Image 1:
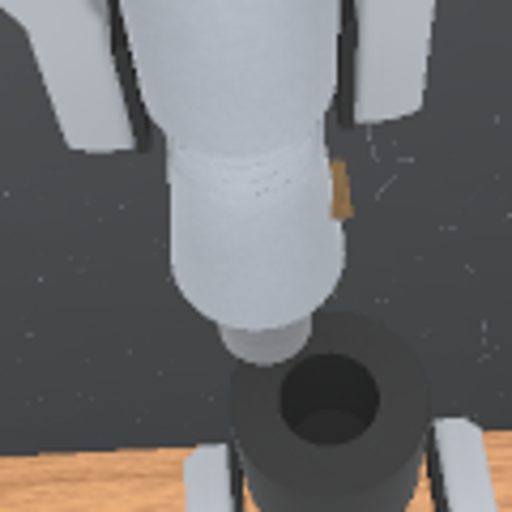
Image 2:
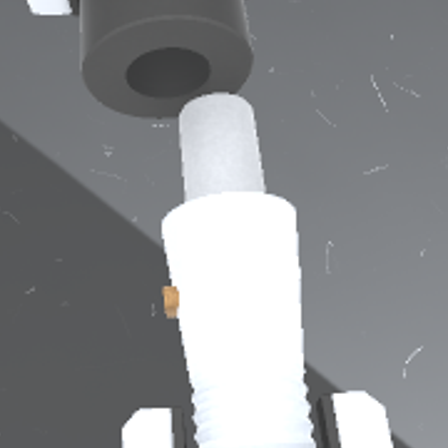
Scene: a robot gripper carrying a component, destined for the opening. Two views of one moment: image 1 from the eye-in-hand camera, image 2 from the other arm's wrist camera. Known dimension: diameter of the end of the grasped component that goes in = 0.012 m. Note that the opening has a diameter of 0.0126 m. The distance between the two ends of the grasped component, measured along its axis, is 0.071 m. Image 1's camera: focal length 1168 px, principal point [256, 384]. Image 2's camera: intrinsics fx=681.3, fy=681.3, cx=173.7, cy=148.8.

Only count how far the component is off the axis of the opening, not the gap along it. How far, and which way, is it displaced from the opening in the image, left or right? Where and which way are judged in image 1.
7.0 mm left
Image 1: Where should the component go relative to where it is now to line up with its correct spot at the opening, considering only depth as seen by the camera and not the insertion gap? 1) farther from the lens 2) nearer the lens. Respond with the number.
2
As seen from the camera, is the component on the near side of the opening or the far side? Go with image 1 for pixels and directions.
far
